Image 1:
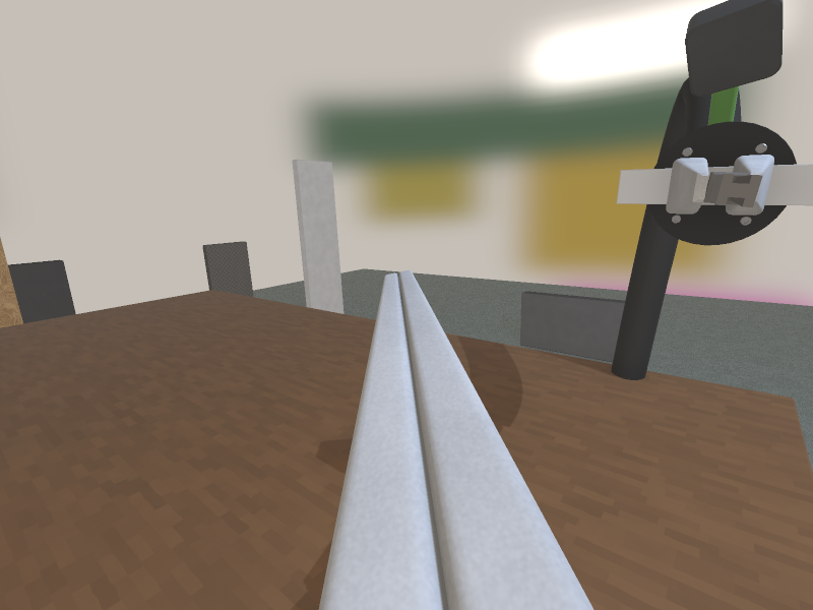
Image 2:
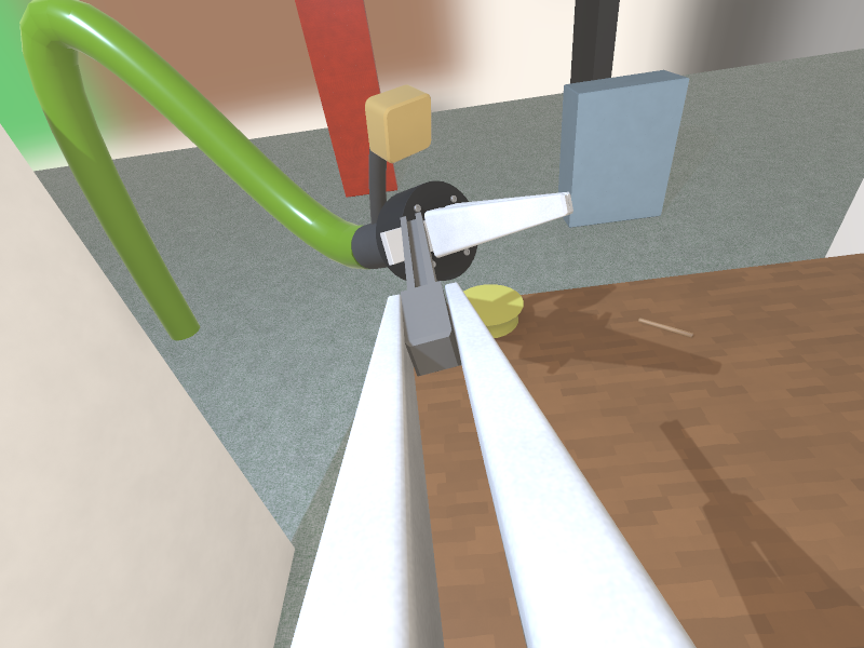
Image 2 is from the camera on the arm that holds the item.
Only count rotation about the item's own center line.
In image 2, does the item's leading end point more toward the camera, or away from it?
away
